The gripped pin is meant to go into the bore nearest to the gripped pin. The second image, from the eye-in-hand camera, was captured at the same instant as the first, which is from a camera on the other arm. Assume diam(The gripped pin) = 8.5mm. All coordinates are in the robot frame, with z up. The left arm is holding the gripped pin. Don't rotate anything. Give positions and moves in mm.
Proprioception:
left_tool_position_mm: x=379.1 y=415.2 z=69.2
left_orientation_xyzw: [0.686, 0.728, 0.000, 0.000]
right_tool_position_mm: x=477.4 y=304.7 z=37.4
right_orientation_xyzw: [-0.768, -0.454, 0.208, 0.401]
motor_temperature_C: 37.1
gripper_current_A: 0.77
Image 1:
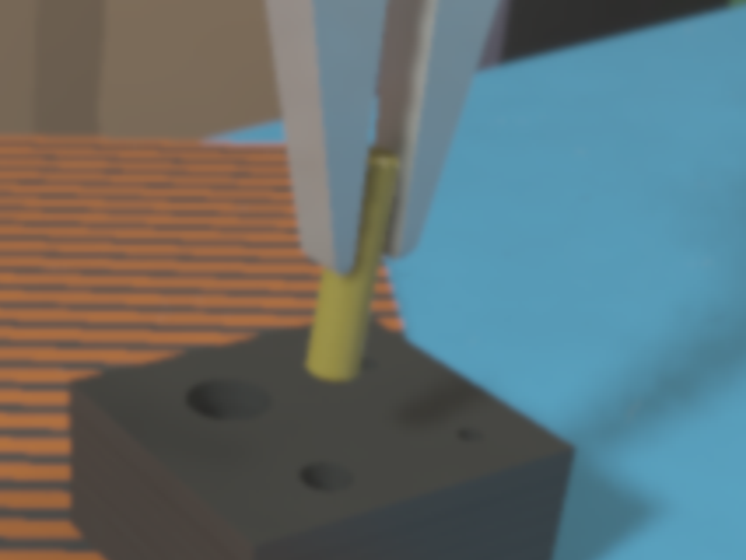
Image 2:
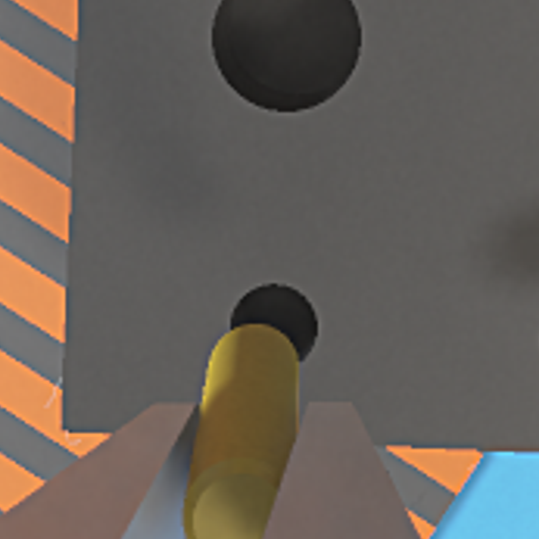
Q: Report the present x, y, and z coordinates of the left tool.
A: x=379.1 y=415.2 z=69.2

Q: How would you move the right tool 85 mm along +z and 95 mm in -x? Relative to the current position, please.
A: x=-95.0 y=0.0 z=85.0

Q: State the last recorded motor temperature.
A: 37.1 C
